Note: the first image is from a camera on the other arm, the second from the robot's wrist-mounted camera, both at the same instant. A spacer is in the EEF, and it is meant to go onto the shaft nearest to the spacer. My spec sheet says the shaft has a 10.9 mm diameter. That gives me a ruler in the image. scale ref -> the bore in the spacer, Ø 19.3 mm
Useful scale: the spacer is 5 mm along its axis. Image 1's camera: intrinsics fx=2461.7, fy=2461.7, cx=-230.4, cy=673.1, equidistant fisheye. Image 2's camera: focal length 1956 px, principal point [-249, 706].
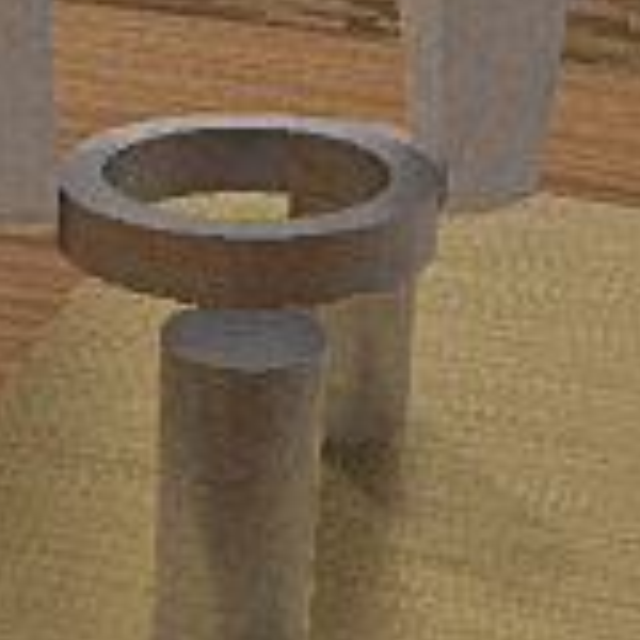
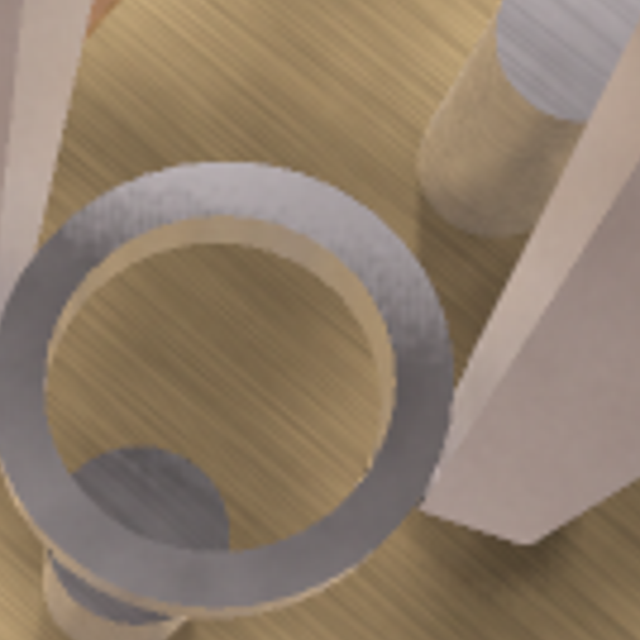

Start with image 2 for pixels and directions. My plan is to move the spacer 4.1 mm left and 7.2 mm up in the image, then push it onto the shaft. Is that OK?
No. That move goes the wrong way. Move the spacer 4.1 mm left and 7.2 mm down in the image. Then push it straight on.
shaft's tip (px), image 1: [243, 334]
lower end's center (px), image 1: [247, 239]
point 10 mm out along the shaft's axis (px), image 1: [249, 188]
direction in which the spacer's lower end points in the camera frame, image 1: [0.07, 0.86, 0.50]
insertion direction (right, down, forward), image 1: [0.04, 0.85, 0.52]
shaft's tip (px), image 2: [137, 535]
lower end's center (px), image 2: [210, 403]
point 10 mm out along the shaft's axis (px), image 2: [147, 510]
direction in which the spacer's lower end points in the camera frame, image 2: [0.15, 0.09, 0.98]
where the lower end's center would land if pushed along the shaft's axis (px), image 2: [205, 414]
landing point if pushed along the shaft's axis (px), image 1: [245, 285]
